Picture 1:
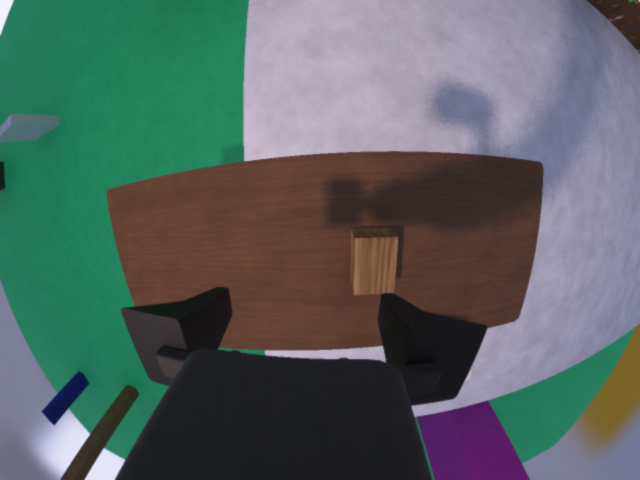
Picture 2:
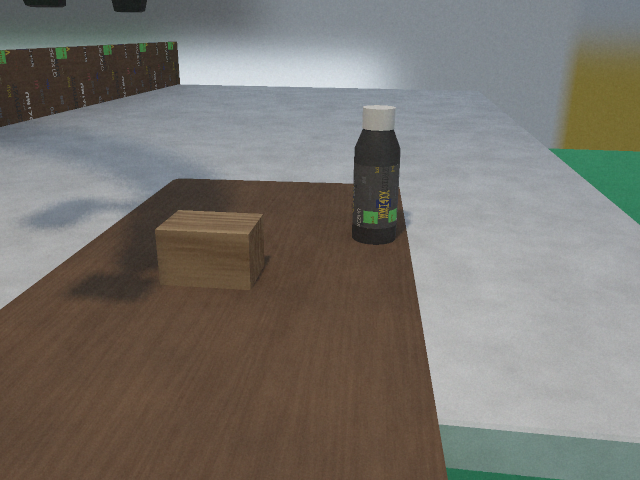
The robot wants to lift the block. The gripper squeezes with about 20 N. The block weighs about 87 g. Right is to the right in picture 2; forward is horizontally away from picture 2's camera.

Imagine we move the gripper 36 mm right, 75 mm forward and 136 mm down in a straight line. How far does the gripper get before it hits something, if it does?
All the way
